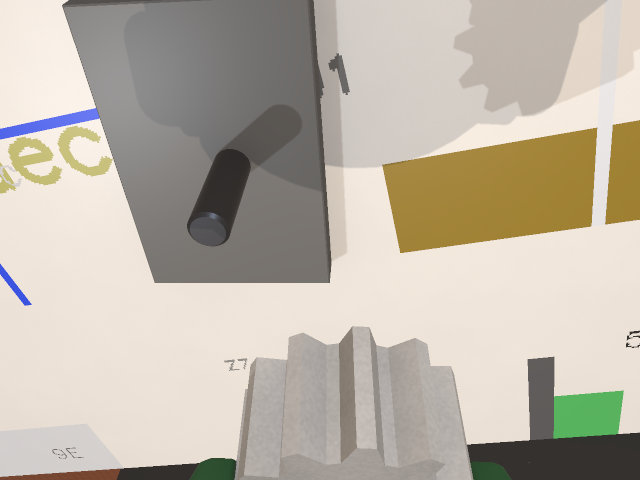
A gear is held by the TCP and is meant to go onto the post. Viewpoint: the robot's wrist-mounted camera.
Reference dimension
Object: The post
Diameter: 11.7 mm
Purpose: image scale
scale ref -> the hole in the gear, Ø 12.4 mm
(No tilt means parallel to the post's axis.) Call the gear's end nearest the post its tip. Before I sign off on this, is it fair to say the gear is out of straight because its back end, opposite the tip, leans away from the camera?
Yes
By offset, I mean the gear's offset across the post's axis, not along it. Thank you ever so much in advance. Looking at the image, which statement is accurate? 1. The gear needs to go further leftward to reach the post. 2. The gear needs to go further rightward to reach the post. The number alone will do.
1
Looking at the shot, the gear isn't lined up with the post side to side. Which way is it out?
Right
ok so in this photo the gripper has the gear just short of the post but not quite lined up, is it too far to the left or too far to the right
too far to the right
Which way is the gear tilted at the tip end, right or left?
Left
